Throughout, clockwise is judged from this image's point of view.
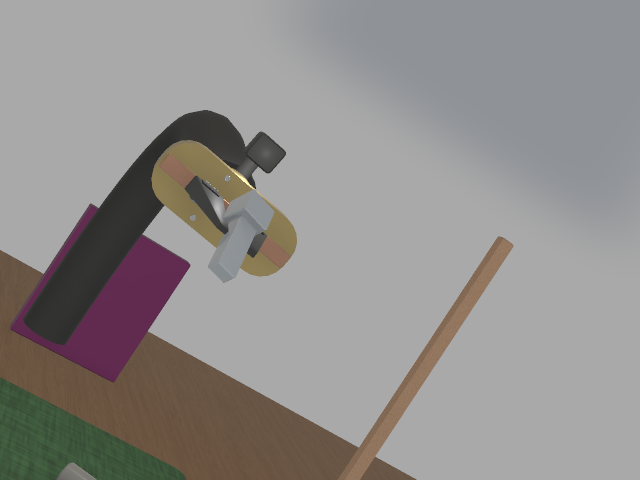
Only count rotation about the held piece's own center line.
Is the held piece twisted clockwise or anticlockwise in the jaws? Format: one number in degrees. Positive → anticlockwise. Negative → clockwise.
-11
